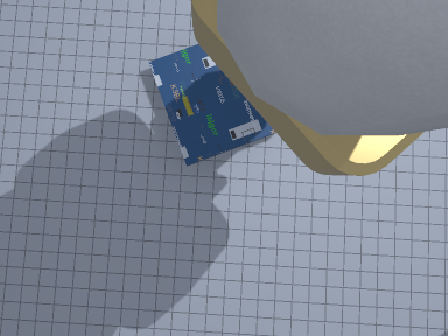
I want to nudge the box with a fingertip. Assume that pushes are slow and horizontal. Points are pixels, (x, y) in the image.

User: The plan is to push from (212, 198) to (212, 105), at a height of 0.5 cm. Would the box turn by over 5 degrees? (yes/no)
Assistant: no
